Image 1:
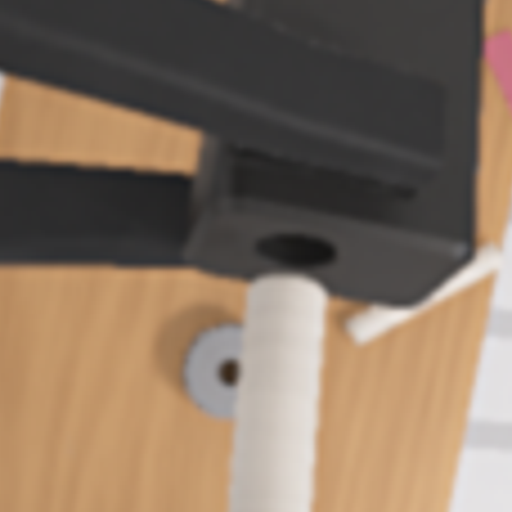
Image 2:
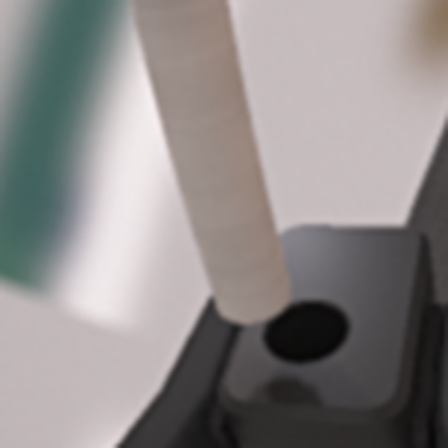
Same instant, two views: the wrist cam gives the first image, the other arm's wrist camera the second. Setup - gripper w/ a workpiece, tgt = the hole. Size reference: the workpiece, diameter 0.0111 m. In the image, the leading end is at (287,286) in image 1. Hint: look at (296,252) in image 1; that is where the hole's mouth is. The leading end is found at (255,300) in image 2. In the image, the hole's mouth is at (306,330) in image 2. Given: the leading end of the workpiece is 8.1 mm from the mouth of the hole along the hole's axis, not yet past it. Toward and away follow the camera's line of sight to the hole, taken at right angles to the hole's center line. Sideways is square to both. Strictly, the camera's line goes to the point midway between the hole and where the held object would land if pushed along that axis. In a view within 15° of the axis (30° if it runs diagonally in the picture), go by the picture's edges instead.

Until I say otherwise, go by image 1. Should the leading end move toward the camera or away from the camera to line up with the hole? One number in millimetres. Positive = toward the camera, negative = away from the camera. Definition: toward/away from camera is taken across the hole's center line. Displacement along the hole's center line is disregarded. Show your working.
Image 1: leading end at (287,286), hole at (296,252)
Image 2: leading end at (255,300), hole at (306,330)
Let g be the gap along the axis, d the offset away from image 1's camera, and s the offset to the right in image 1
s ≈ -0.8 mm
In image 1 it looks 4.9 mm out along the axis: 0.91 g + 0.41 d = 4.9
In image 2 it looks -6.0 mm across the axis (right is positive): 0.99 d + 0.15 s = -6.0
Solving: g = 8.1 mm, d = -5.9 mm
=> -5.9
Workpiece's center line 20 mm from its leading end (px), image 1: (275,422)
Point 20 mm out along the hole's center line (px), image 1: (284,379)
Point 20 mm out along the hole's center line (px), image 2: (279,224)
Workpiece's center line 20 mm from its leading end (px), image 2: (222,184)
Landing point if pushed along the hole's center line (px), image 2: (267,339)
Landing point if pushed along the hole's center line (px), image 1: (292,235)
